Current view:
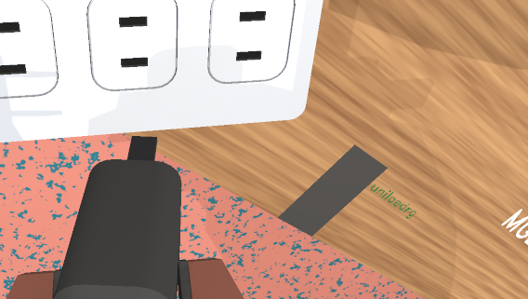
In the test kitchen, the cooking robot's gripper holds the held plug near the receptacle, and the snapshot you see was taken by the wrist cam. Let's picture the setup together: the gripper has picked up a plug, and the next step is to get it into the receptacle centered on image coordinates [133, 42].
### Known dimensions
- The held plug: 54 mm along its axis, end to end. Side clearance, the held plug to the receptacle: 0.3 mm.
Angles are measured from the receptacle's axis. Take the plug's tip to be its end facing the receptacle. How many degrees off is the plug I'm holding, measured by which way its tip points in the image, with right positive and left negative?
12°
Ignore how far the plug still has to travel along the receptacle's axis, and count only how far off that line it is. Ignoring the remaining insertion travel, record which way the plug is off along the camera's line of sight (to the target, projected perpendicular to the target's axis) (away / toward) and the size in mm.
Away, 17.7 mm
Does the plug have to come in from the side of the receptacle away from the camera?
Yes
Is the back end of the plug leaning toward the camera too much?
Yes
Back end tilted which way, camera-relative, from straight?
Toward the camera.
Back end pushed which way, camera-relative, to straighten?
Away from the camera.
